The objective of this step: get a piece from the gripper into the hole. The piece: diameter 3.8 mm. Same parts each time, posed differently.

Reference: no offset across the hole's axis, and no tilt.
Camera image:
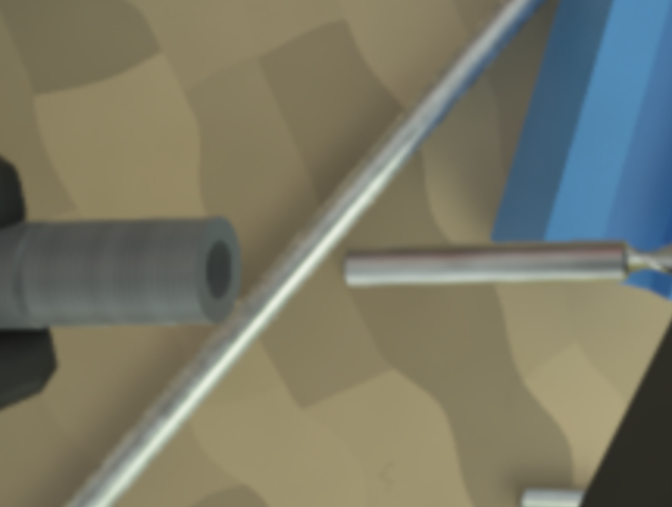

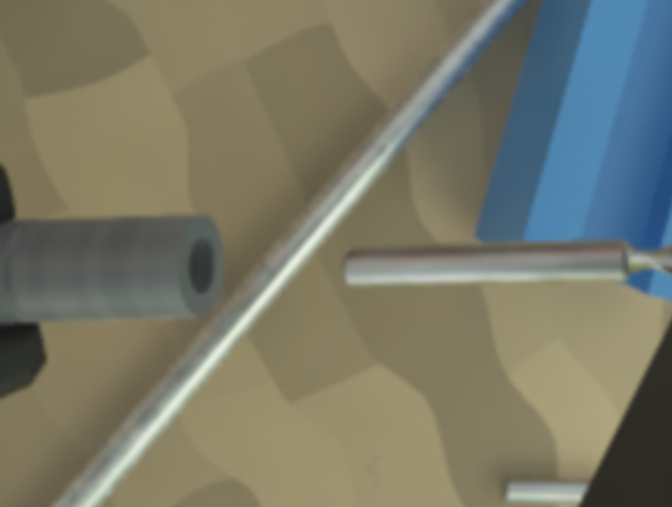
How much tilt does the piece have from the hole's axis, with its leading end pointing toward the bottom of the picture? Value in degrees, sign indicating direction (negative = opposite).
-0.3

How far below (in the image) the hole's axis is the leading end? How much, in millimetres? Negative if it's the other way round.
0.5

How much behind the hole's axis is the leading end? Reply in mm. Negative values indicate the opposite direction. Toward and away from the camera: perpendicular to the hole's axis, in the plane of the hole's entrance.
-3.5

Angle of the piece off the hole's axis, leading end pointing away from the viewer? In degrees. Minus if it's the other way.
0.0
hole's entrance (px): (202, 265)
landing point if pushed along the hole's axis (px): (184, 271)
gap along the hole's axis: 14.9 mm

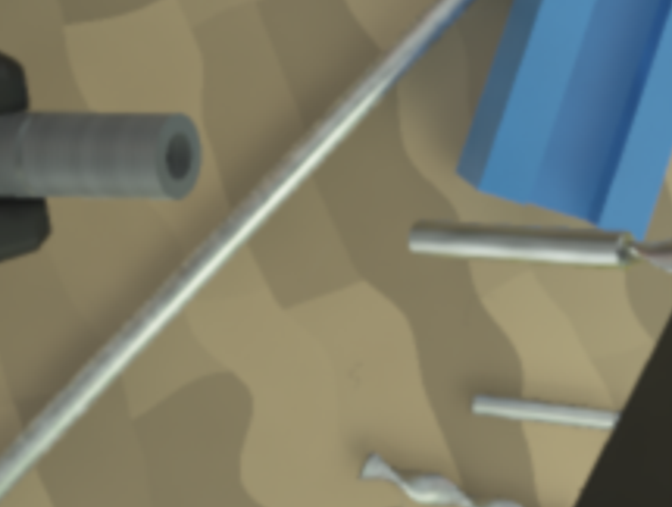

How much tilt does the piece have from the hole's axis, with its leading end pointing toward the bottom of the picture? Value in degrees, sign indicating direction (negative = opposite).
-1.0

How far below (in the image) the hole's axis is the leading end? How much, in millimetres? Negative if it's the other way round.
8.1

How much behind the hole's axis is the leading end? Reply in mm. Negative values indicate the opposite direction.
-3.9

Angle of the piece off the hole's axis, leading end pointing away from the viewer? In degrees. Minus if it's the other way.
21.0
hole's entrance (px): (179, 156)
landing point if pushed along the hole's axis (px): (156, 230)
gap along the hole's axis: 28.8 mm

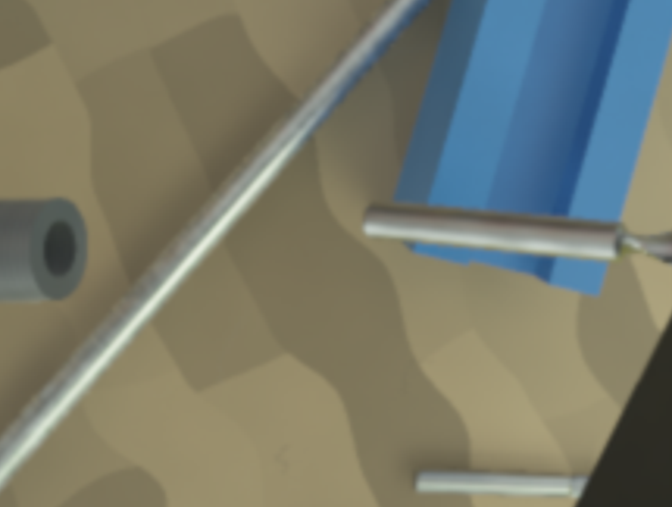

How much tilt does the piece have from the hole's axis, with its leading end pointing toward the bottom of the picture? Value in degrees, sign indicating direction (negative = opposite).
-6.5

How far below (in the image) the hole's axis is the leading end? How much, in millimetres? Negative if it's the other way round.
-2.1

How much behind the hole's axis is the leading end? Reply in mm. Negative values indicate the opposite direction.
3.1

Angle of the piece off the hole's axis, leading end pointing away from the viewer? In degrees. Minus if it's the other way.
10.4
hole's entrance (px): (60, 248)
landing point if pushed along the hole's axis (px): (79, 226)
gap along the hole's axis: 28.4 mm

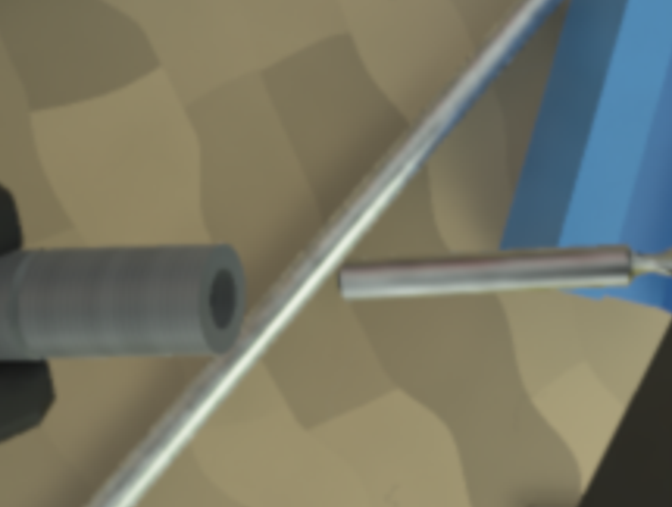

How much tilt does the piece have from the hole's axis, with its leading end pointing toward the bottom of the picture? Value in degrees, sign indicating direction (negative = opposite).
1.7

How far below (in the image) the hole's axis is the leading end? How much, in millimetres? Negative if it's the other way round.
-1.3

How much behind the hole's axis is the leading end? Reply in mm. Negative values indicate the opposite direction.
0.3

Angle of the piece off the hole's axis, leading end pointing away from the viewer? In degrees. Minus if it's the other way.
-4.1
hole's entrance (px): (223, 298)
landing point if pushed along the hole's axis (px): (225, 283)
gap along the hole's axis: 10.3 mm

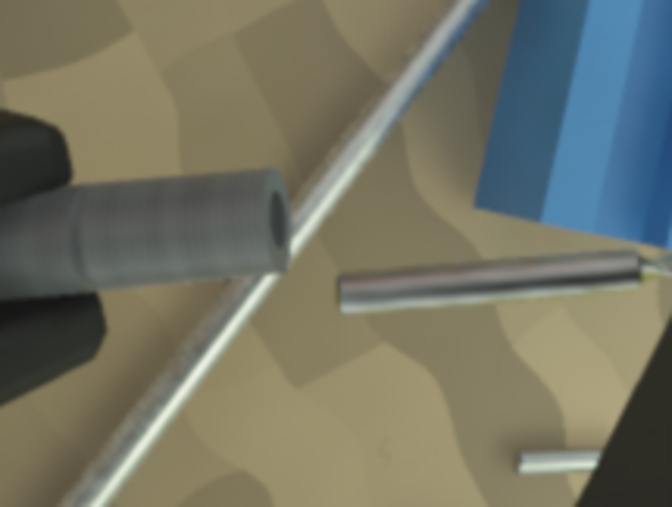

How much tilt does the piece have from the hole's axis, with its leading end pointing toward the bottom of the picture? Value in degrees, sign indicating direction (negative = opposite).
-1.2

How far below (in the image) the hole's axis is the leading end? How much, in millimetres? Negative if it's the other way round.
6.9

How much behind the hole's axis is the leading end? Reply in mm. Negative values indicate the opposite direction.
-8.4

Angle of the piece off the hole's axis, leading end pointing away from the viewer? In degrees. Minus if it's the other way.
-5.7
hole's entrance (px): (278, 220)
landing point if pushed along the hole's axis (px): (256, 302)
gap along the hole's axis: 6.6 mm

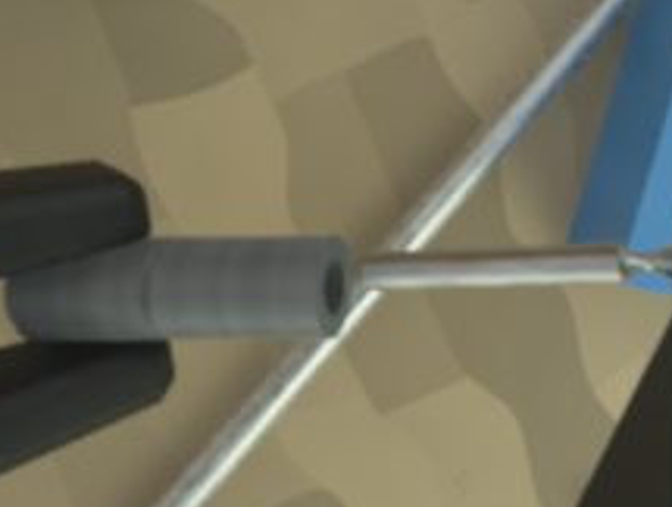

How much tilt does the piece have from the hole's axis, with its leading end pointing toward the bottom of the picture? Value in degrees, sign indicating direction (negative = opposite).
1.4

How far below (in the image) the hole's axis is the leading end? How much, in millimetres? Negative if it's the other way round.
-1.5

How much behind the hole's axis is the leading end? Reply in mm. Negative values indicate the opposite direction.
1.8

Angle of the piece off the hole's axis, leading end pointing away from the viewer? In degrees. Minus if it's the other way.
6.9
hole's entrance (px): (334, 286)
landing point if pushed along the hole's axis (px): (341, 271)
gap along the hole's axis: 2.3 mm
